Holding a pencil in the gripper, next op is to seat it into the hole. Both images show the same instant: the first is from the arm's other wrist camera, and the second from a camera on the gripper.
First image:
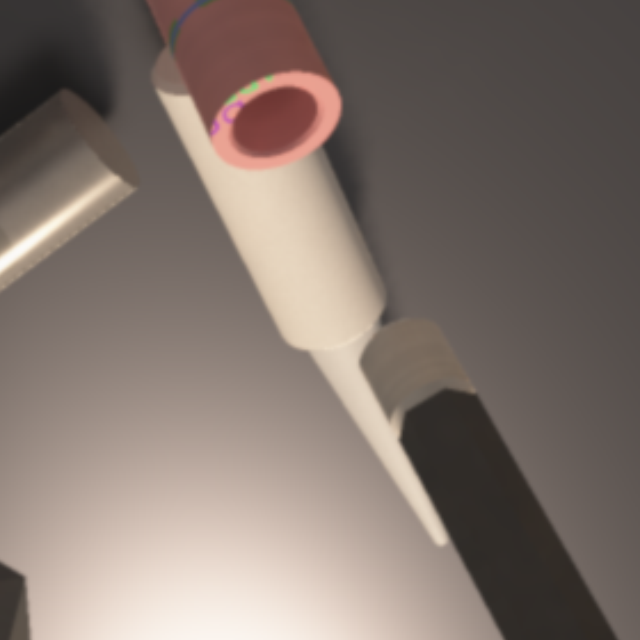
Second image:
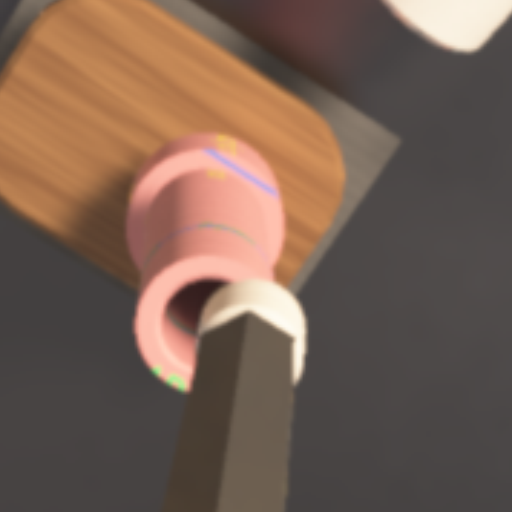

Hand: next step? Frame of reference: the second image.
Tilt the pencil's back end 4.0° right, pivoting on its leading end. Move the pencil 3.2 mm left and 6.4 mm down in the image. Then guide it straight in.
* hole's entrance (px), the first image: [276, 122]
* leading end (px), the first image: [396, 341]
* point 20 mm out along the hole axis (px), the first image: [353, 282]
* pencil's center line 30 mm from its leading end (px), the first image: [542, 607]
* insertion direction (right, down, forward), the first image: [-0.40, -0.77, 0.50]
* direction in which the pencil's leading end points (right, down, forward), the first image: [-0.43, -0.72, 0.54]
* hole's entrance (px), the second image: [208, 325]
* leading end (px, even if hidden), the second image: [252, 325]
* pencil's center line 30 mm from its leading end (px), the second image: [233, 456]
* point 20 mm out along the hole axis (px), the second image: [210, 391]
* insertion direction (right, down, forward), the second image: [0.03, -0.34, 0.94]
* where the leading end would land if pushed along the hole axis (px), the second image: [245, 255]
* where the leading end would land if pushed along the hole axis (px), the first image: [308, 159]
